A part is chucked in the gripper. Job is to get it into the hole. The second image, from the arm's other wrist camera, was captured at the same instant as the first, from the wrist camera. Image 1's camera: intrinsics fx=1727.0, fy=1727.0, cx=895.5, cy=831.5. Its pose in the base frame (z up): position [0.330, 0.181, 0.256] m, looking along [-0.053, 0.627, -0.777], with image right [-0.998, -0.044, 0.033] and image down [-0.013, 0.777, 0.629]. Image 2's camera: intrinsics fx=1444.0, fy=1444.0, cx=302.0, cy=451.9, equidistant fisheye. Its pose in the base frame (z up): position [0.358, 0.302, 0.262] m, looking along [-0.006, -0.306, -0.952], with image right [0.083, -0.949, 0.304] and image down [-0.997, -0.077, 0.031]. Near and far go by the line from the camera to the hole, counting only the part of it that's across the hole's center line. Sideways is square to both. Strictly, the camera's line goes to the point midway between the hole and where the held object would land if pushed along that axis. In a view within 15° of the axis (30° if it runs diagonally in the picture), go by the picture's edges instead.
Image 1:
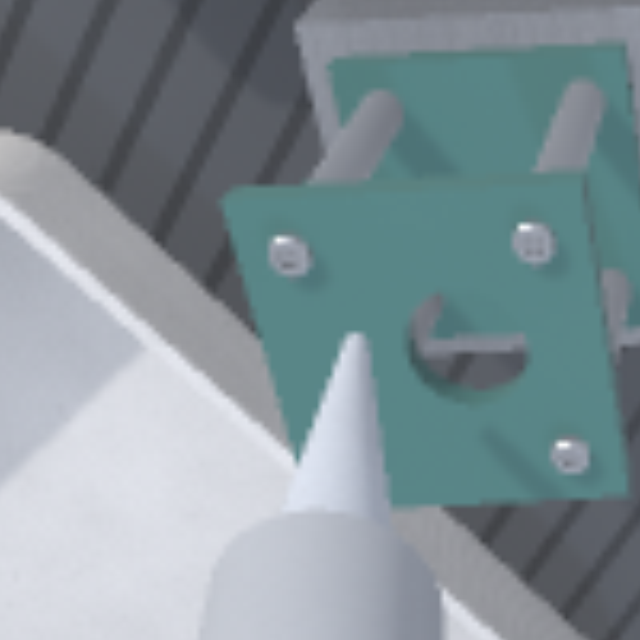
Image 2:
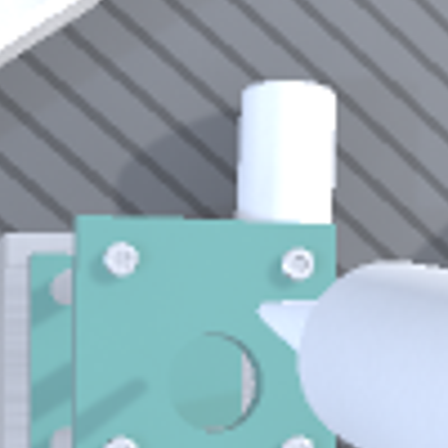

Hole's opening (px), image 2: (215, 382)
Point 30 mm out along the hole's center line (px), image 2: (283, 378)
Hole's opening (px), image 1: (467, 348)

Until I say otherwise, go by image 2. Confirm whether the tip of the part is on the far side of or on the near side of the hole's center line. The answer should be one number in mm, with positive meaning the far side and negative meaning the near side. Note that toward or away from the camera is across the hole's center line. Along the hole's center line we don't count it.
5.8

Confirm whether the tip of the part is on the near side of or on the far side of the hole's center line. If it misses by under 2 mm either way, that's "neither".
Far side
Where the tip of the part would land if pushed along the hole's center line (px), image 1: (373, 311)

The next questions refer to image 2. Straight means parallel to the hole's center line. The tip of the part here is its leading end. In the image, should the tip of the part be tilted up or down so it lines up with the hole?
down

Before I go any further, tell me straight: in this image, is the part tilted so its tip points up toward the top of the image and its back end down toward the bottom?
Yes
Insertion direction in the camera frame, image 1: [-0.03, -0.63, 0.78]
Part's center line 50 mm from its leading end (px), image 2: (398, 359)
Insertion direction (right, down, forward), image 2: [-0.30, -0.03, 0.95]
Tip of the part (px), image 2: (266, 311)
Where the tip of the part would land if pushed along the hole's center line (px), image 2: (249, 315)
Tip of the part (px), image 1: (356, 344)

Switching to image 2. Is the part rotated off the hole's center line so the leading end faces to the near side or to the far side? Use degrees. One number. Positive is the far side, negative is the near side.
4

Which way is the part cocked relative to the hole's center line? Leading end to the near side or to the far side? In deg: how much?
Far side, 4 degrees
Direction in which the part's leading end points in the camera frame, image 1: [-0.18, -0.64, 0.74]
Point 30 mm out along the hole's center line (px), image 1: (414, 485)
